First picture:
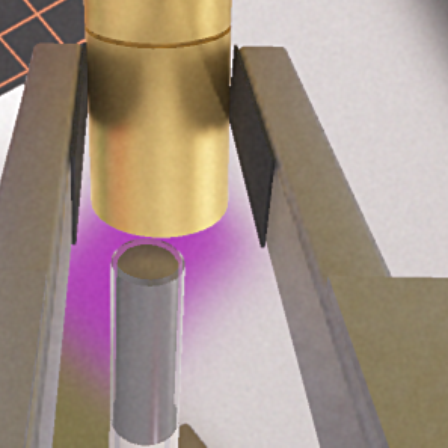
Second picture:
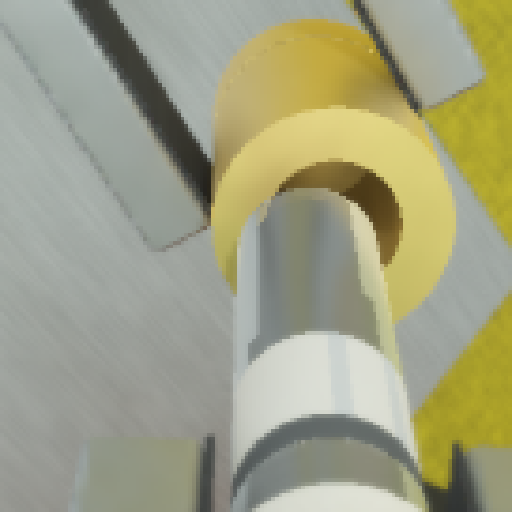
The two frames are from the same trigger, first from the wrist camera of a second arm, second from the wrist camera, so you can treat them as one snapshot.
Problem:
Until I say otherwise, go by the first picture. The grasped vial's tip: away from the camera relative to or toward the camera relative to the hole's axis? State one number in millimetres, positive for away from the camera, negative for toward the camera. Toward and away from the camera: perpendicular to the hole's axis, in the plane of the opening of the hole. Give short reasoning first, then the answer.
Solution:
The first picture: tip at (147, 257), hole at (159, 197)
The second picture: tip at (307, 251), hole at (333, 226)
Let g be the gap along the axis, d the offset away from the first picture's camera, and s the offset to the right in the first picture
s ≈ -2.4 mm
In the first picture it looks 12.1 mm out along the axis: 0.86 g - 0.51 d = 12.1
In the second picture it looks 2.1 mm out along the axis: 0.32 g + 0.89 d - 0.32 s = 2.1
Solving: g = 12.3 mm, d = -2.9 mm
Answer: -2.9
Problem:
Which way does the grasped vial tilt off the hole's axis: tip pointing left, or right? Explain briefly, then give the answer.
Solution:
Tip at (147, 257)
30 mm back along its center line: (145, 376)
If it were straight, that would be at (149, 377)
The difference has a component of 4.2 px left
At about 4.56 px/mm, that's 4.2 / 4.56 = 0.9 mm
Its rear end leans asin(0.9 / 30) = 2° that way, so its tip points right
Answer: right
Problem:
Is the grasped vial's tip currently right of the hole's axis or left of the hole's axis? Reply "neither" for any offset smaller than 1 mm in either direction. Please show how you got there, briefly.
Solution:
Tip at (147, 257), hole at (159, 197)
Gap along the axis ≈ 12.2 mm
Pushed straight in, it lands at (147, 205)
Its miss has a component of 11.9 px left
Scale that way ≈ 4.86 px/mm
Offset = 11.9 / 4.86 = 2.4 mm
Answer: left
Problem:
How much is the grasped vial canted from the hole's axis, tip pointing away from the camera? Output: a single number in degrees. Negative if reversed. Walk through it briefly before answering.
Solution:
Tip at (147, 257)
30 mm back along its center line: (145, 376)
If it were straight, that would be at (149, 377)
The difference has a component of 1.4 px away from the camera
At about 3.51 px/mm, that's 1.4 / 3.51 = 0.4 mm
Its rear end leans asin(0.4 / 30) = 1° that way, so its tip points toward the camera
Answer: -1
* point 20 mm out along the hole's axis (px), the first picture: (159, 281)
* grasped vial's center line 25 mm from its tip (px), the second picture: (314, 342)
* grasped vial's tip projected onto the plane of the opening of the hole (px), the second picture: (302, 216)
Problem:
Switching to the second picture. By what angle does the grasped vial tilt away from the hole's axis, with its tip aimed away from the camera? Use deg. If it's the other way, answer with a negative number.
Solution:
-1
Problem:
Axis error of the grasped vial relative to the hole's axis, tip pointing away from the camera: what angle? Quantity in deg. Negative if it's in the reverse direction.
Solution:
-1
